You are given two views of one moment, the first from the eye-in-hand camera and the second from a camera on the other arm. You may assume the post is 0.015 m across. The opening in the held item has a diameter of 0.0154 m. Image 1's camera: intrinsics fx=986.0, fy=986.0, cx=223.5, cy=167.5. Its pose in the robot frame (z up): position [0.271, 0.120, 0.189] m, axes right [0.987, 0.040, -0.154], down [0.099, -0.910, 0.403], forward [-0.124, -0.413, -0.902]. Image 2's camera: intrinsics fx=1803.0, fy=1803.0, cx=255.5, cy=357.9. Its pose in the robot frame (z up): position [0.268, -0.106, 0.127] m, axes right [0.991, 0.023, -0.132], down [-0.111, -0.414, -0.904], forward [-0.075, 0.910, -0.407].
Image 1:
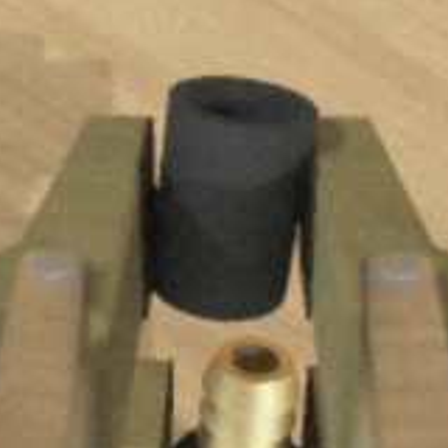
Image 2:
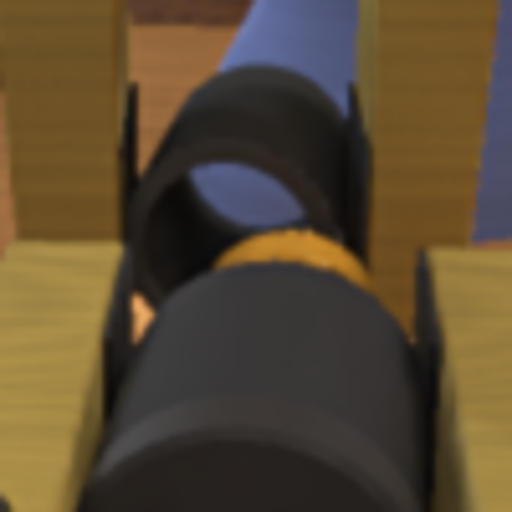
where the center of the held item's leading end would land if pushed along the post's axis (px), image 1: (209,354)
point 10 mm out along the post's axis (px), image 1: (262,301)
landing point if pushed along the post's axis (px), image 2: (213,294)
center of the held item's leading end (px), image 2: (227,245)
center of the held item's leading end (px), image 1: (216,284)
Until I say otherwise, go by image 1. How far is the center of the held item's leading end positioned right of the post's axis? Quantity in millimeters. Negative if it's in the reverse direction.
-7
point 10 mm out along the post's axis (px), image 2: (300,254)
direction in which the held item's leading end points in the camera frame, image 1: [-0.13, 0.91, 0.39]
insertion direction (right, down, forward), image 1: [-0.10, 0.91, 0.41]
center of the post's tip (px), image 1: (254,359)
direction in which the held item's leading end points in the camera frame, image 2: [-0.11, 0.39, -0.91]
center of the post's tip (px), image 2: (293,296)
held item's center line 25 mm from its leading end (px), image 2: (258,165)
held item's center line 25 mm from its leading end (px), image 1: (240,121)
